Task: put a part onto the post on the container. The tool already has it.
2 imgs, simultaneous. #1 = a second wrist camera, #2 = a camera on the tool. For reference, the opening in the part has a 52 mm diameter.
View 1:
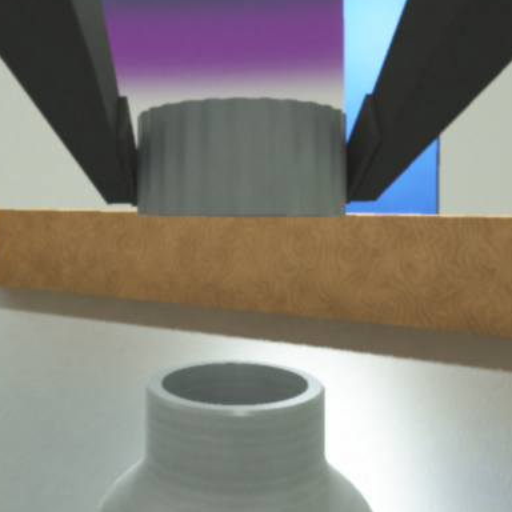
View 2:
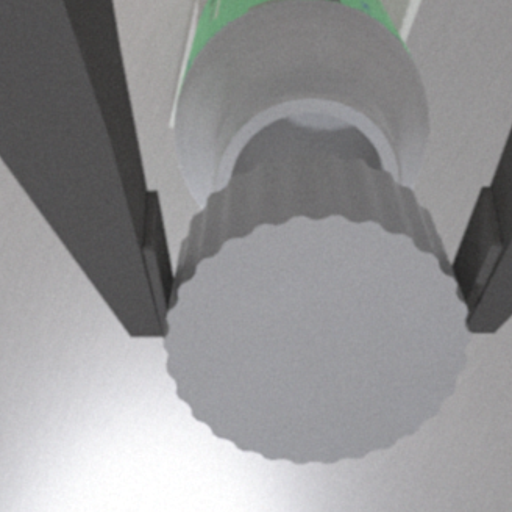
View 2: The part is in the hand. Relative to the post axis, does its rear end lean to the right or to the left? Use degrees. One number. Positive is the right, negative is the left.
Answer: -1
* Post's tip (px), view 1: (234, 381)
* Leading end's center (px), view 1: (240, 215)
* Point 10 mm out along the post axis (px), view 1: (234, 345)
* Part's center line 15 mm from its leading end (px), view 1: (240, 162)
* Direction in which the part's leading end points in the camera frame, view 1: [-0.01, 1.00, -0.01]
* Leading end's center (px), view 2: (309, 279)
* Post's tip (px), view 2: (307, 189)
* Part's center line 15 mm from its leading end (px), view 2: (313, 318)
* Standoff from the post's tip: 46.6 mm
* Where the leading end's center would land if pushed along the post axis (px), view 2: (301, 190)
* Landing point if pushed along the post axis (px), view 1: (240, 381)
